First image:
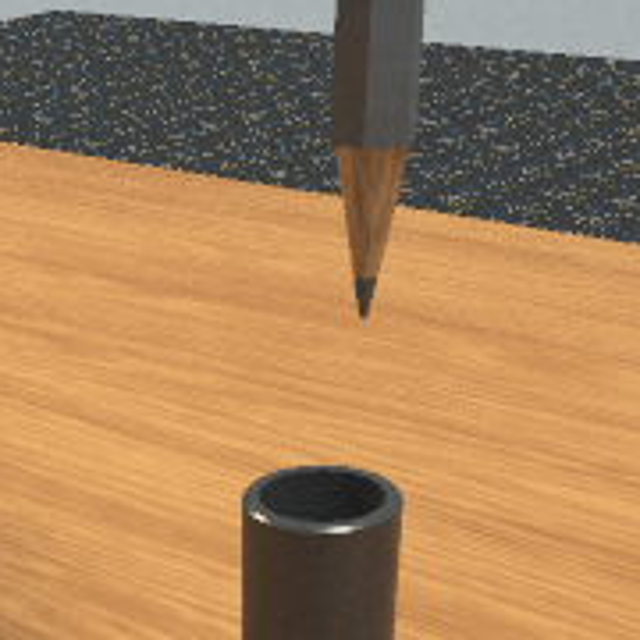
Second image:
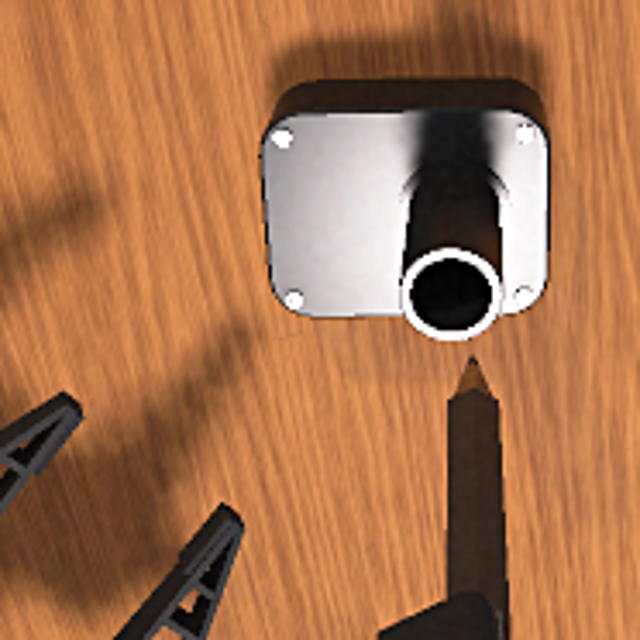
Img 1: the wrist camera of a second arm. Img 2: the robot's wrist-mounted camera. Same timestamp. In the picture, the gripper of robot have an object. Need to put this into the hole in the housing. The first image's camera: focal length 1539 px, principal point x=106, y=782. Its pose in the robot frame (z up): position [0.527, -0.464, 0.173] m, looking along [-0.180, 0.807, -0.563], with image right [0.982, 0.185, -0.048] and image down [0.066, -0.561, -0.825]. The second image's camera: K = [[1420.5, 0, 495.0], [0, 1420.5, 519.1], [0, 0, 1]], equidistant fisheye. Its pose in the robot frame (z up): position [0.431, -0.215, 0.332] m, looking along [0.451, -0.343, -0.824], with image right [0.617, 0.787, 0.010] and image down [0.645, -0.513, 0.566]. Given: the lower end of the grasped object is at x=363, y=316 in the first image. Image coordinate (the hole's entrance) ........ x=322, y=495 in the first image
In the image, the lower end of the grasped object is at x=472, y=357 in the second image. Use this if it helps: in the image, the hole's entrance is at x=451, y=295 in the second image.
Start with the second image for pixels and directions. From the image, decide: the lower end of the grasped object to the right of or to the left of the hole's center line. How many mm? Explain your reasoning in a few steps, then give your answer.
Leading end at x=472, y=357, hole at x=451, y=295
Gap along the axis ≈ 21.1 mm
Pushed straight in, it lands at x=472, y=304
Its miss has a component of 21.9 px right
Scale that way ≈ 5.42 px/mm
Offset = 21.9 / 5.42 = 4.0 mm
Answer: 4.0 mm right

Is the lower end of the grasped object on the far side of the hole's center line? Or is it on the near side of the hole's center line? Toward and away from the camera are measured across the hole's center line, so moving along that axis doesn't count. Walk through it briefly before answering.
The second image: leading end at x=472, y=357, hole at x=451, y=295
The first image: leading end at x=363, y=316, hole at x=322, y=495
Let g be the gap along the axis, d the offset away from the second image's camera, and s the offset to the right in the second image
s ≈ 4.0 mm
In the second image it looks 10.5 mm out along the axis: 0.43 g + 0.9 d - 0.02 s = 10.5
In the first image it looks 20.0 mm out along the axis: 0.91 g - 0.28 d + 0.29 s = 20.0
Solving: g = 21.2 mm, d = 1.6 mm
Answer: Far side

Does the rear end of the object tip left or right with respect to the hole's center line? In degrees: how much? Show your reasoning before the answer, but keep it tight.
Leading end at x=472, y=357
50 mm back along its center line: x=475, y=523
If it were straight, that would be at x=471, y=523
The difference has a component of 4.4 px right
At about 7.04 px/mm, that's 4.4 / 7.04 = 0.6 mm
Its rear end leans asin(0.6 / 50) = 1° that way, so its leading end points left
Answer: 1° right
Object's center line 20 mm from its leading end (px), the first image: x=373, y=129
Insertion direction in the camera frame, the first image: [0.05, 0.83, 0.56]
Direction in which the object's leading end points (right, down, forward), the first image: [0.04, 0.83, 0.56]
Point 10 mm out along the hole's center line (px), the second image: x=450, y=319
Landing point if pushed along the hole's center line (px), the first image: x=355, y=489
